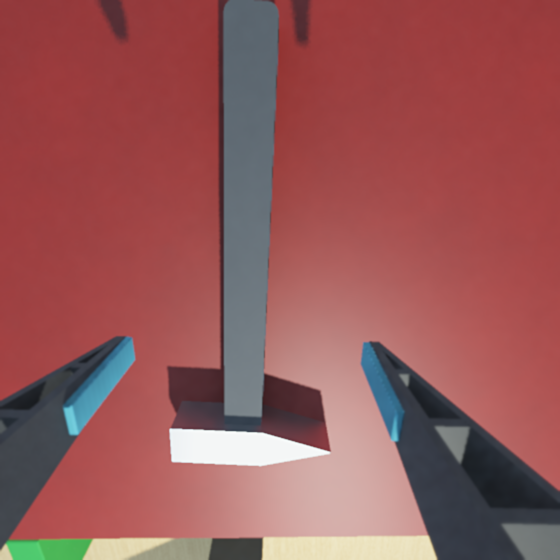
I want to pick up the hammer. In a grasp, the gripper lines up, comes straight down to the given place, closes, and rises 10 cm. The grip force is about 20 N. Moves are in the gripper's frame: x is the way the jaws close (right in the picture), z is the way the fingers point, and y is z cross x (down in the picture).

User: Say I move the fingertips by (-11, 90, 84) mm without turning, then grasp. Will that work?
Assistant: Yes
